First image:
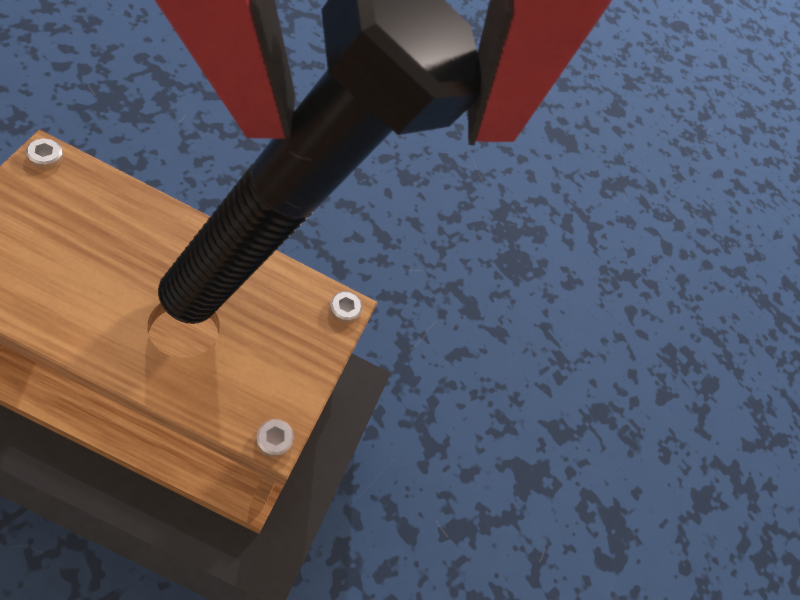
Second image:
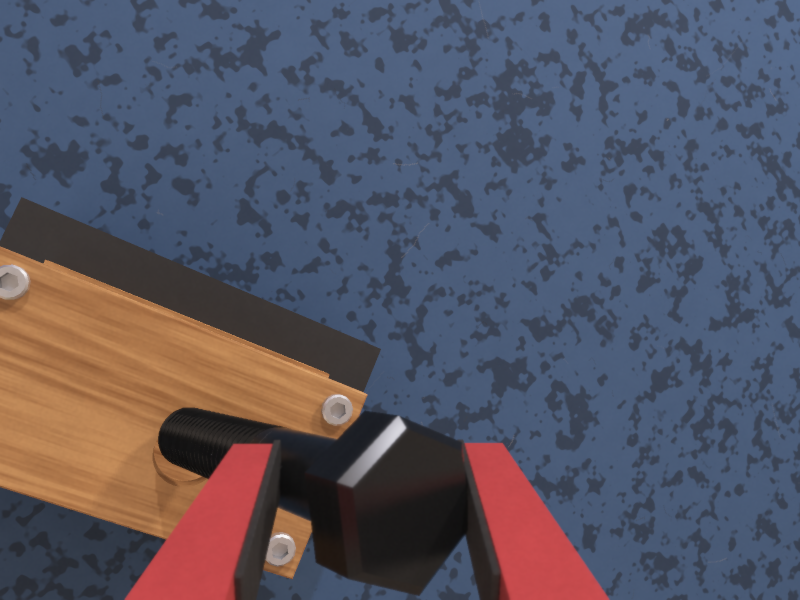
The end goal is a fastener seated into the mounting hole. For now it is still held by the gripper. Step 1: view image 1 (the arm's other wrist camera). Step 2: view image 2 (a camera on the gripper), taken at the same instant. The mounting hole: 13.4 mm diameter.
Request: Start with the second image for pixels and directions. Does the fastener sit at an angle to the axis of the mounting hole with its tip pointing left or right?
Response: Left

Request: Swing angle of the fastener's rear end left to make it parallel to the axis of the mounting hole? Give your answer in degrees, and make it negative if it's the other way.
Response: 21

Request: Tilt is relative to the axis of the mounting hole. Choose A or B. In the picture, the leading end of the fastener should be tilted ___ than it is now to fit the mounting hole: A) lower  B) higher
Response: B

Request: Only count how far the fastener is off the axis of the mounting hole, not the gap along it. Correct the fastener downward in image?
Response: Yes

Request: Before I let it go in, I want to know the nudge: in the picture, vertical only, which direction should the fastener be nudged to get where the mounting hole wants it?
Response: Down
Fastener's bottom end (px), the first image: (187, 297)
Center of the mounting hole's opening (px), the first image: (184, 325)
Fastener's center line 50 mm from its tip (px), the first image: (322, 144)
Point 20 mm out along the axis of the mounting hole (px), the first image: (185, 273)
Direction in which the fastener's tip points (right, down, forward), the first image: [-0.59, 0.44, 0.68]
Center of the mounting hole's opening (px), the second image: (186, 454)
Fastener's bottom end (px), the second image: (186, 436)
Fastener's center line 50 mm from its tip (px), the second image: (310, 475)
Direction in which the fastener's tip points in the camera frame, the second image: [-0.60, 0.05, 0.80]
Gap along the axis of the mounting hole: 3.6 mm
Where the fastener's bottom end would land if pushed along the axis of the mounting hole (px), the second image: (186, 433)
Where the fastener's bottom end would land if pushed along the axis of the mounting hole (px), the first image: (186, 306)
